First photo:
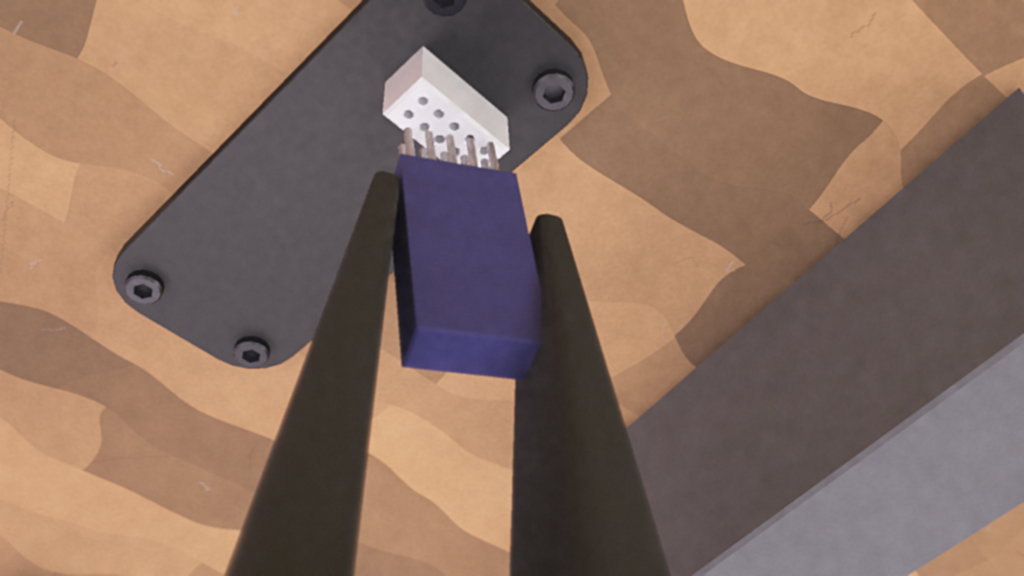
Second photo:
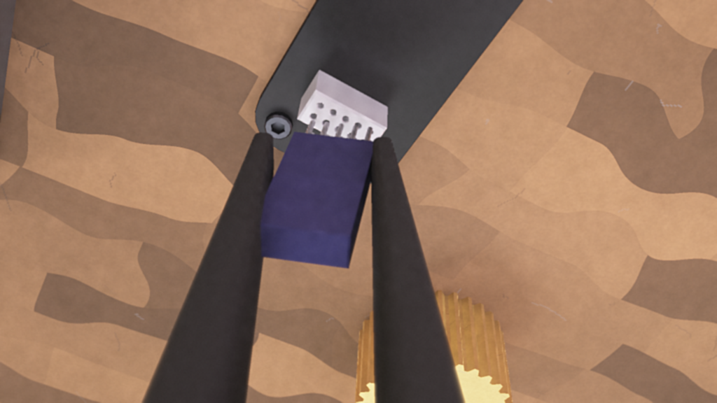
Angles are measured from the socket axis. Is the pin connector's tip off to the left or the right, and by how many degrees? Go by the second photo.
The right, 6.3°
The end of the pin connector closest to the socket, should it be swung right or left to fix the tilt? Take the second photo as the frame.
It should be swung left.
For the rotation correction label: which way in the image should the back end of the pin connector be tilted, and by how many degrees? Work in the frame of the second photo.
Right, 6.3°
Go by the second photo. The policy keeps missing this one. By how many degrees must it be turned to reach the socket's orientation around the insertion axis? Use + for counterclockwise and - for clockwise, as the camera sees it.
-28.0°
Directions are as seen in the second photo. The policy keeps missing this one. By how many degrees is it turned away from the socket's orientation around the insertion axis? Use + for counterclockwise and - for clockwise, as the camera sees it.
28.0°
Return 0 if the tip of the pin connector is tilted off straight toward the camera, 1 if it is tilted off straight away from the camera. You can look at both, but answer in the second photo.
1
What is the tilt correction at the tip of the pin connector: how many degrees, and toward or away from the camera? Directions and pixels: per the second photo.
2.5° toward the camera
